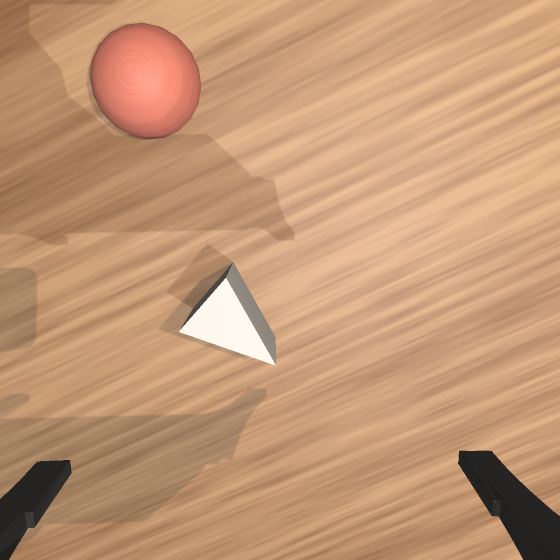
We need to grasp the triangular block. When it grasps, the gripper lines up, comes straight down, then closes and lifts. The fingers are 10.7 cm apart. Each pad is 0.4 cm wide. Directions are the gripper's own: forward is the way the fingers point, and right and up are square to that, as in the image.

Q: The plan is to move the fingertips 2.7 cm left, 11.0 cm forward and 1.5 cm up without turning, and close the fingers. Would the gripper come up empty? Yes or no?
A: Yes

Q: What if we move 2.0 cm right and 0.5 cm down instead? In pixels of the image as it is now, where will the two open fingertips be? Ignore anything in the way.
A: [144, 480] and [526, 470]

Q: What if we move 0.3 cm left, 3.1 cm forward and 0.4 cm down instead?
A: [100, 423] and [413, 416]

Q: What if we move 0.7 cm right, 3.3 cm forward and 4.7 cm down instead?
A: [143, 526] and [435, 519]

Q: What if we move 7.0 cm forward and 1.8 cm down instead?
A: [144, 406] and [393, 401]

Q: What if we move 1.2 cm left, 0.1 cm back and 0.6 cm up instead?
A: [25, 449] and [417, 440]

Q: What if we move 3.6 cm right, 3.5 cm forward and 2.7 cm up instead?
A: [213, 328] and [530, 322]
